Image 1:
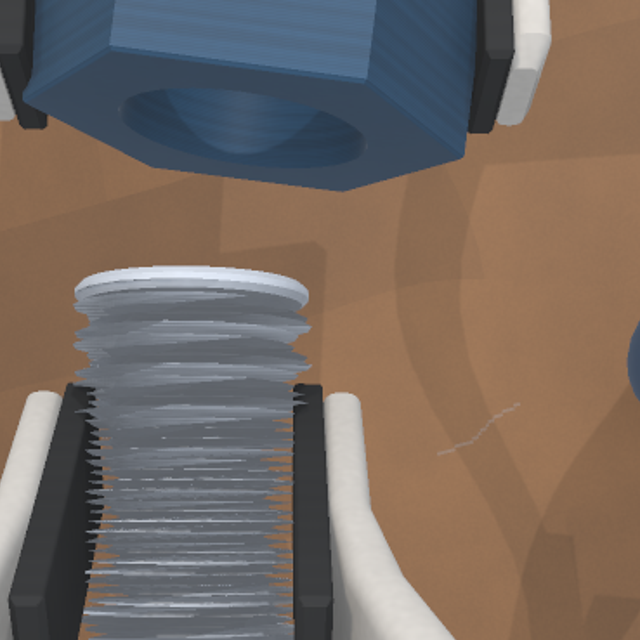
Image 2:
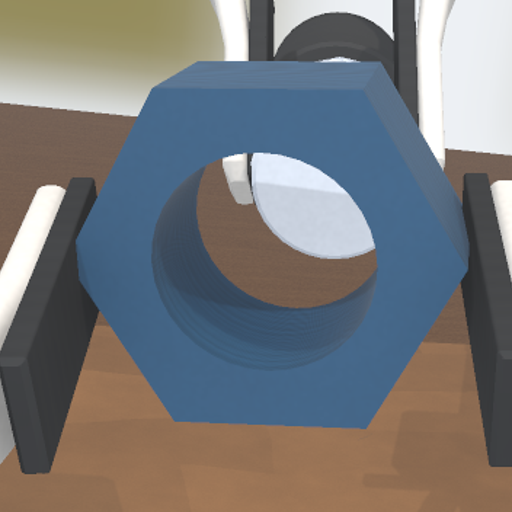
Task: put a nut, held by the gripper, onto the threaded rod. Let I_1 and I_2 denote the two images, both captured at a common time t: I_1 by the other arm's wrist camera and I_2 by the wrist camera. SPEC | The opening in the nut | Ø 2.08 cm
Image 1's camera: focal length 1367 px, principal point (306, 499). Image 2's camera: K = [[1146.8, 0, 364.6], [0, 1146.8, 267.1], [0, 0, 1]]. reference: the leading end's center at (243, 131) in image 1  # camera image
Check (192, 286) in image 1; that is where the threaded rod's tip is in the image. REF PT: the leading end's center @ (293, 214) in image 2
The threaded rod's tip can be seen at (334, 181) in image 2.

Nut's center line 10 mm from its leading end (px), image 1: (258, 13)
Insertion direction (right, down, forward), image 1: [0.00, 1.00, -0.02]
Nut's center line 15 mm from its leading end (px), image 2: (267, 258)
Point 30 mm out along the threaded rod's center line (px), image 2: (331, 258)
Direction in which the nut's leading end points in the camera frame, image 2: [0.10, -0.31, 0.94]
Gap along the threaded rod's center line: 13.0 mm
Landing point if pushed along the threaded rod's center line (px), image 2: (298, 185)
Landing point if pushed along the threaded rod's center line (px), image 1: (242, 287)

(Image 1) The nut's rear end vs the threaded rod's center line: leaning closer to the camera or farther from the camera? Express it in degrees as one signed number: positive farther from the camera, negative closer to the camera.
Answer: 0.1

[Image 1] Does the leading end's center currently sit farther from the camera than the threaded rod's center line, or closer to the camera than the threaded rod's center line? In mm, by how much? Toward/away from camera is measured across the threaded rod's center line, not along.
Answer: Farther, 0.3 mm

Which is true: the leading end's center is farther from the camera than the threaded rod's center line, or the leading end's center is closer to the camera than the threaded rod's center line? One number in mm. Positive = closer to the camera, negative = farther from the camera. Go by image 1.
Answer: -0.3

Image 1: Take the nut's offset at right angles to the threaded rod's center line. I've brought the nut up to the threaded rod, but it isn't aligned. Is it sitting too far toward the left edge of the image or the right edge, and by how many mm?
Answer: The right edge, 4.1 mm

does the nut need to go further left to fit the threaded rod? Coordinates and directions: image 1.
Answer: yes

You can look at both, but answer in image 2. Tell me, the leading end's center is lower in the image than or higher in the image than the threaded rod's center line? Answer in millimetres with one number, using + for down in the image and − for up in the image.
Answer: 0.5

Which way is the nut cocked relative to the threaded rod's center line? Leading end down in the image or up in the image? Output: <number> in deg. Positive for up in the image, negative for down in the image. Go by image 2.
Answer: 0.4
